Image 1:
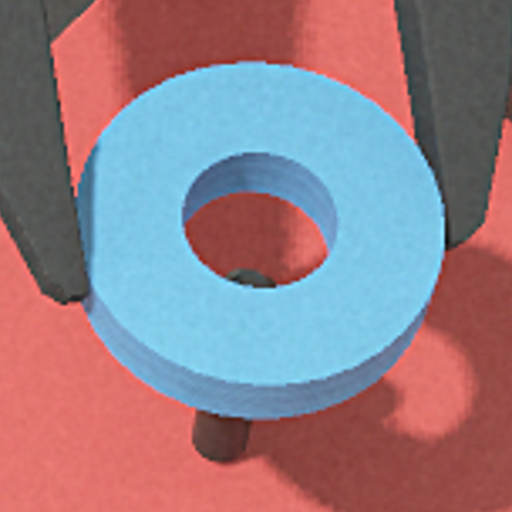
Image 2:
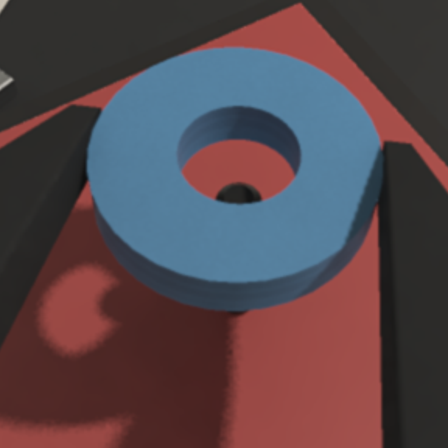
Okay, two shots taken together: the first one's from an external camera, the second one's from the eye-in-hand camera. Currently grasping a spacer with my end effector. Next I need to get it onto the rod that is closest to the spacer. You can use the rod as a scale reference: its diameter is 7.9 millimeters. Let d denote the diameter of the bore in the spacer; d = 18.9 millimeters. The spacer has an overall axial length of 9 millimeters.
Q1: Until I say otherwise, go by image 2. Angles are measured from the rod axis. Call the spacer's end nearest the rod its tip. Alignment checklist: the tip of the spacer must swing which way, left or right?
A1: right
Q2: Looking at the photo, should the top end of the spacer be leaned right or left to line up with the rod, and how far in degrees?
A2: Left, 2°
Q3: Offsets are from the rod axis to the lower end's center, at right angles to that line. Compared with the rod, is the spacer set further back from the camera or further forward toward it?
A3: Further forward
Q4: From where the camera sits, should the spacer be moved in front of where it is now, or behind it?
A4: behind
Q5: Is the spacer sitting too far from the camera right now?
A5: No
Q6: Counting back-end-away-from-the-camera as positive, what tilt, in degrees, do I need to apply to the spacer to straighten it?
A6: -2 degrees
